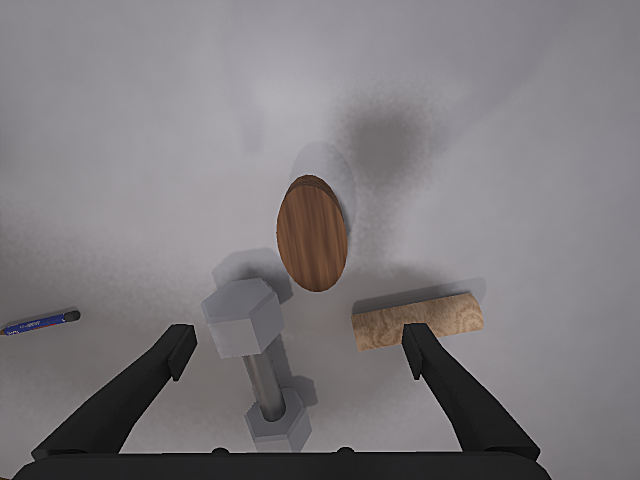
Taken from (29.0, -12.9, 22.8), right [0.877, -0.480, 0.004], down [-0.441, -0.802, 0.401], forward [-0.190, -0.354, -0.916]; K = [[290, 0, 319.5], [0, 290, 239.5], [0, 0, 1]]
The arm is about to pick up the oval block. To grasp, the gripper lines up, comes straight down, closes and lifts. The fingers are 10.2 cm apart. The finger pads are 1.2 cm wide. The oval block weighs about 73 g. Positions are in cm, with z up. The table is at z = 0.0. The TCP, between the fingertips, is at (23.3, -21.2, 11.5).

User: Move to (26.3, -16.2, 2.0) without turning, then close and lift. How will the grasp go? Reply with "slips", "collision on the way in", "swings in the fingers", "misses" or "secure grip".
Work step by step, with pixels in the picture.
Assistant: Open fingertips: (236, 177) and (379, 177)
Their height above the table: 2.0 cm
Way in: clear.
The fingers overlap it by 1.6 cm from their tips.
They meet a corner or a slope.
That's too steep for friction to hold.
Answer: slips
